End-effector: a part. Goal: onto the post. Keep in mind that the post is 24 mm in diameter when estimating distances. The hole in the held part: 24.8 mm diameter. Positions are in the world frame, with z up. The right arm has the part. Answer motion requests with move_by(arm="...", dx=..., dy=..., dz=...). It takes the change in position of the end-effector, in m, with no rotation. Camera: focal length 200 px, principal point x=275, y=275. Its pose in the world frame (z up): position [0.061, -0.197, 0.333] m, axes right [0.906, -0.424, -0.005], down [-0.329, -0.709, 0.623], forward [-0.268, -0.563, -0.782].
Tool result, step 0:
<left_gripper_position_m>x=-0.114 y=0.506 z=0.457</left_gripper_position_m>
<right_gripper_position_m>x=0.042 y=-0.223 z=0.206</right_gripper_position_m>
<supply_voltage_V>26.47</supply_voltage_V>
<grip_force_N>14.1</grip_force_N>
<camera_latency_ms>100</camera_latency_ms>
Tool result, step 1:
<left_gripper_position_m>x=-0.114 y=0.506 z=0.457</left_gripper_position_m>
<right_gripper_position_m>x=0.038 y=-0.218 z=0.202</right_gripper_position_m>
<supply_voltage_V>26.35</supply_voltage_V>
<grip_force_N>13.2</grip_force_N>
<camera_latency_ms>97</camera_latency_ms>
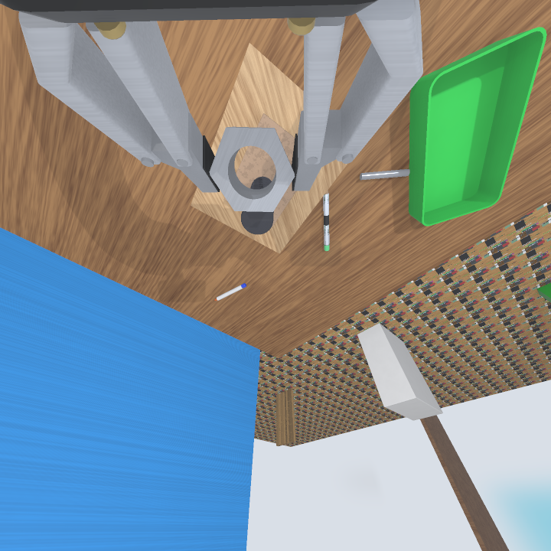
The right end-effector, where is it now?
x=0.038 y=-0.218 z=0.202
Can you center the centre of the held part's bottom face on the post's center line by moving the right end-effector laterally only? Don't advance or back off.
move_by(arm="right", dx=-0.015, dy=-0.030, dz=0.000)
